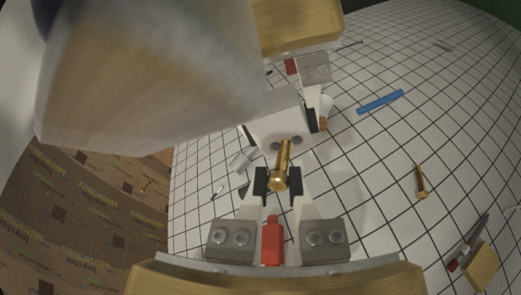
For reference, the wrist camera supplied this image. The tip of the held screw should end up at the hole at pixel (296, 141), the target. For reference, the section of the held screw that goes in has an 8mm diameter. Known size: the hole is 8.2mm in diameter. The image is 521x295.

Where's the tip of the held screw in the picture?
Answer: x=286, y=142
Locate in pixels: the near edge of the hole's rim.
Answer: x=296, y=136
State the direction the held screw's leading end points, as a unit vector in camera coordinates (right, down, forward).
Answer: [0.23, -0.69, 0.69]
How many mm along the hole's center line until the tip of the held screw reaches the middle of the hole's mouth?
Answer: 1 mm
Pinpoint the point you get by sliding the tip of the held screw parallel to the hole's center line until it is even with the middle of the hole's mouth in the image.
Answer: x=286, y=141
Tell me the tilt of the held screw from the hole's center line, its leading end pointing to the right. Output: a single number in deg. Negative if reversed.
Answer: 11
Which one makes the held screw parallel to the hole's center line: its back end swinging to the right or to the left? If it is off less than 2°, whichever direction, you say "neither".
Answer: right
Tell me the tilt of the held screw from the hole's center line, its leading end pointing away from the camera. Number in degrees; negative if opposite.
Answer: 0
